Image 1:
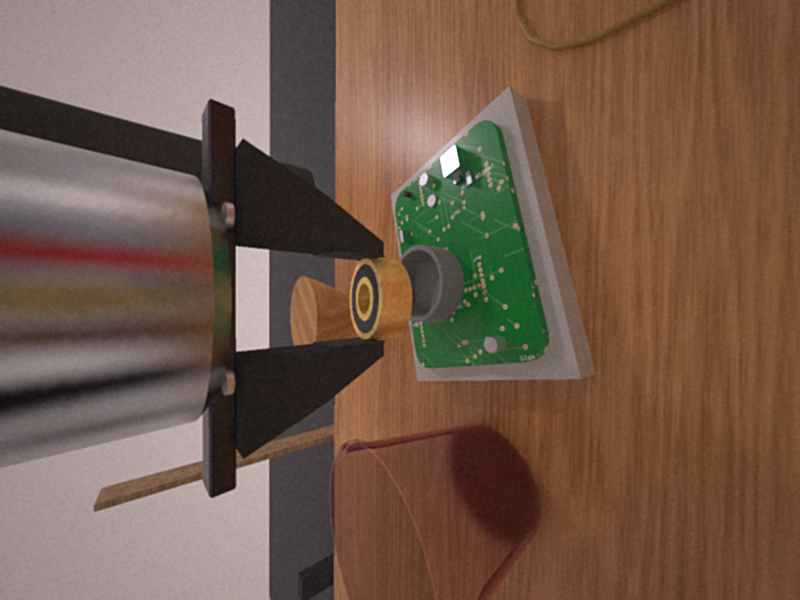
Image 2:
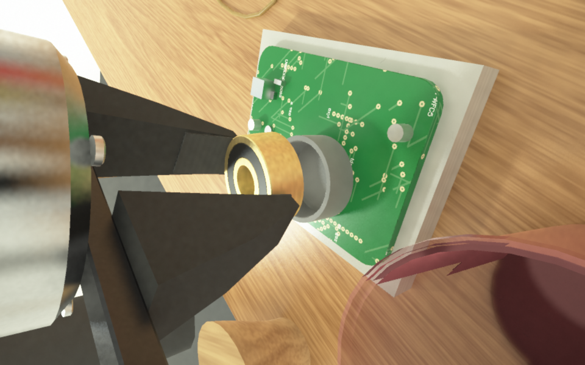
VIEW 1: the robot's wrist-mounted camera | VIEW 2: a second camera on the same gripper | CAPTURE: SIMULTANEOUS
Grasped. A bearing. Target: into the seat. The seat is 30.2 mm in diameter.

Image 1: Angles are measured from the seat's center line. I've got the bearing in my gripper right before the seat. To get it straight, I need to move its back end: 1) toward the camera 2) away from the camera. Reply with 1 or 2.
1
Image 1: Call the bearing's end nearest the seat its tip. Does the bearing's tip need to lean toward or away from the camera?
It needs to lean away from the camera.
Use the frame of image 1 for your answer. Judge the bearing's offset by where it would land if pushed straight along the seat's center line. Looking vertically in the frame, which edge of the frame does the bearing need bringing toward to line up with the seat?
The top edge
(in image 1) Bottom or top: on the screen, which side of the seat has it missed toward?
bottom
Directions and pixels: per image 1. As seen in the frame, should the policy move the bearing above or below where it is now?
Above
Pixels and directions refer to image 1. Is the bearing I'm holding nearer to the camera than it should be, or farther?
It's nearer than it should be.
